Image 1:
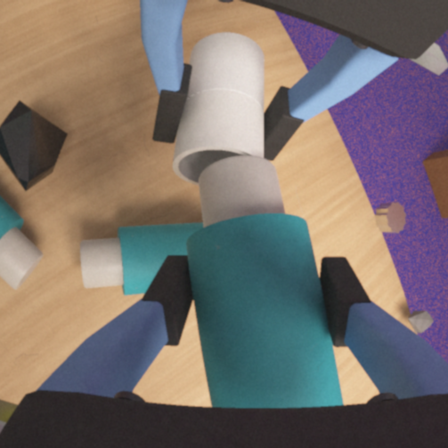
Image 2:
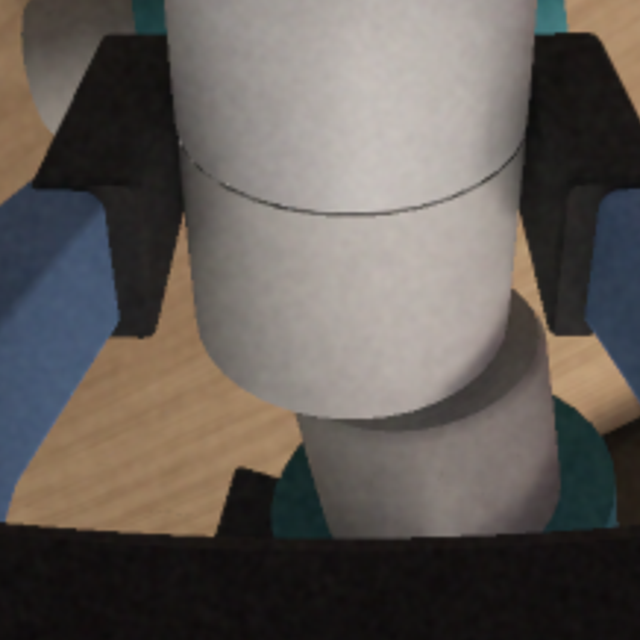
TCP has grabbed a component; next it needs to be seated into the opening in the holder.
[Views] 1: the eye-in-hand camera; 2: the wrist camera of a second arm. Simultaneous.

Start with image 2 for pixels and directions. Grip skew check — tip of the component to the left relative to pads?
yes
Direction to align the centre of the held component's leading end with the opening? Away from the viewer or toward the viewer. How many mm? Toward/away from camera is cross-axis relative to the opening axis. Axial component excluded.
away, 3.1 mm
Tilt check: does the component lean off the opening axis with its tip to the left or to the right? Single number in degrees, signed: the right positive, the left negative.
-9.7
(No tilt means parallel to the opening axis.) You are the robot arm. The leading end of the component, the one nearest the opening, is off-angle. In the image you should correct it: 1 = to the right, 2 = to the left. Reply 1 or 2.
1
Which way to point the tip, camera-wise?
Toward the camera.
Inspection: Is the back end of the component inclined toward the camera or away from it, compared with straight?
The back end is inclined 3.5° toward the camera.
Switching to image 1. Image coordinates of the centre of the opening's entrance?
[217, 169]
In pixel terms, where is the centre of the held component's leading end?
[237, 174]
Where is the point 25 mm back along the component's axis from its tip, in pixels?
[248, 240]
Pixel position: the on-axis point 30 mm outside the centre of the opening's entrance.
[213, 249]
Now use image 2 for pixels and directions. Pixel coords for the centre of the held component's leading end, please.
[413, 343]
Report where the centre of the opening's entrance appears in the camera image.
[352, 305]
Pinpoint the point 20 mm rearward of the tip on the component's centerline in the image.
[437, 469]
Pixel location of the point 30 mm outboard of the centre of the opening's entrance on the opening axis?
[353, 481]
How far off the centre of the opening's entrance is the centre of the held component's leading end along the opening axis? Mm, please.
2.6 mm
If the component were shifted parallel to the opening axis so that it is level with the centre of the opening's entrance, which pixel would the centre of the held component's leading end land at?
[414, 325]
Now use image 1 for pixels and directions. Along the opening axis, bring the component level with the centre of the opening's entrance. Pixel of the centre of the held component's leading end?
[237, 168]
